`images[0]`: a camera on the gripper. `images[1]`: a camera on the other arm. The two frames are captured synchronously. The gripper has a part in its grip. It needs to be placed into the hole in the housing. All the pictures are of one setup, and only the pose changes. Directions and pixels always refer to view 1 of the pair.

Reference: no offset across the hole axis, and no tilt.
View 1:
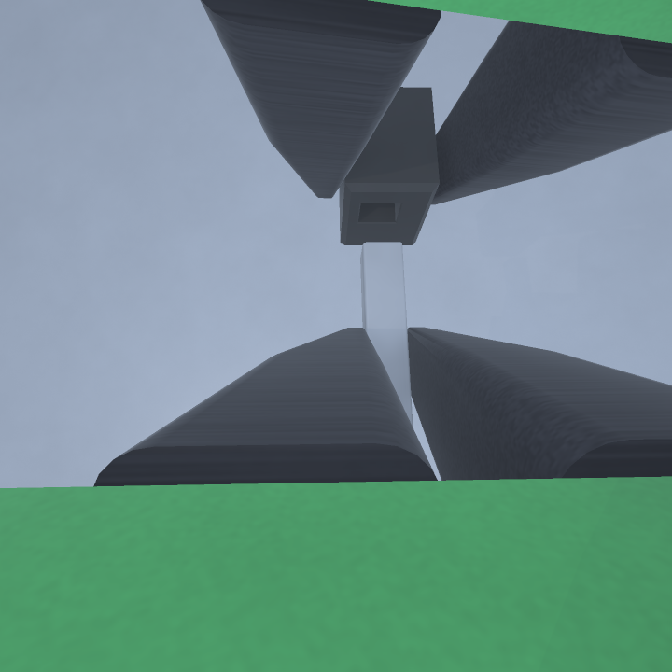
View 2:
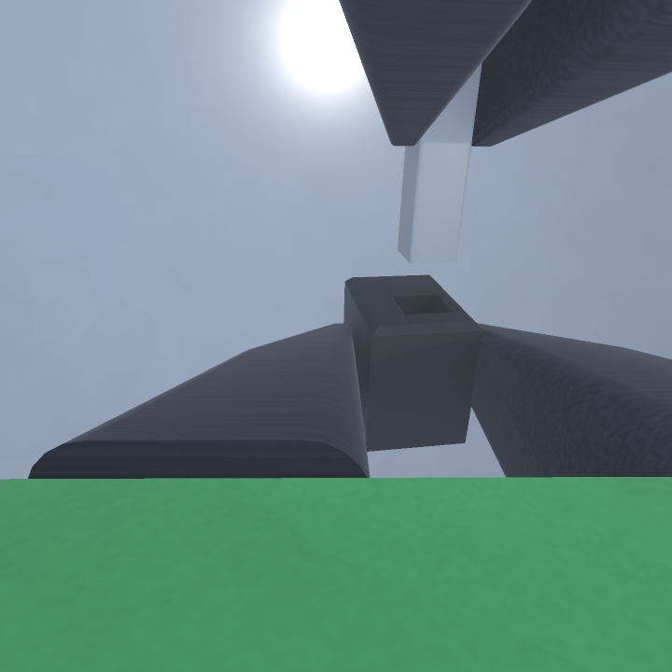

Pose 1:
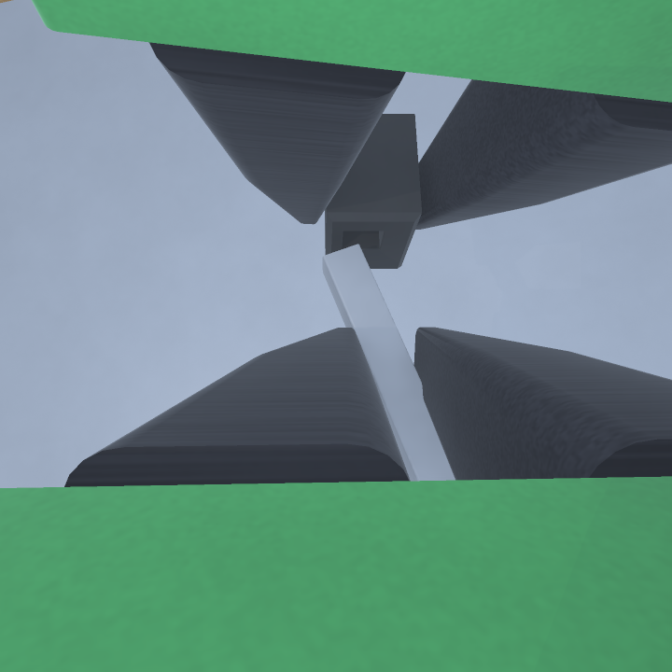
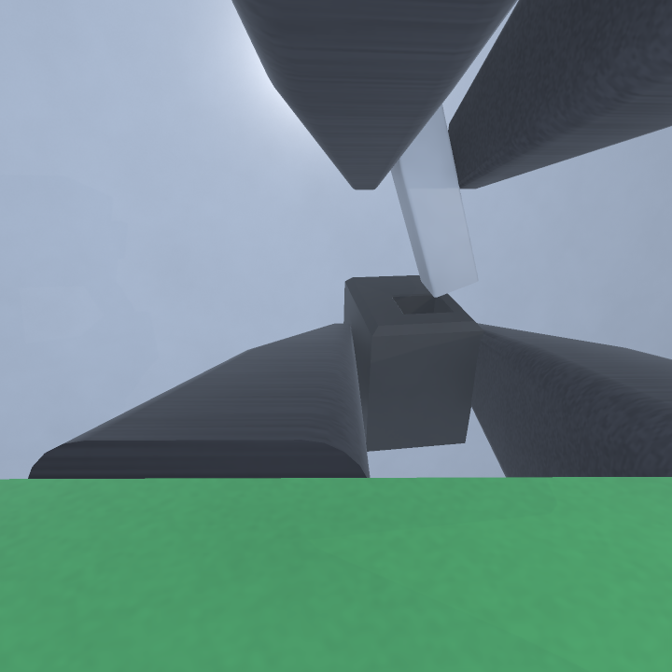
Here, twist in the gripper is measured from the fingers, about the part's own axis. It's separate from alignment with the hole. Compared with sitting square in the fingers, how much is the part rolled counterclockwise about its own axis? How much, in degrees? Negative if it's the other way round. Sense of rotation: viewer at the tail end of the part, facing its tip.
0
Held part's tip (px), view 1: [340, 258]
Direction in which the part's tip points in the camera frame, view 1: [-0.37, -0.89, 0.28]
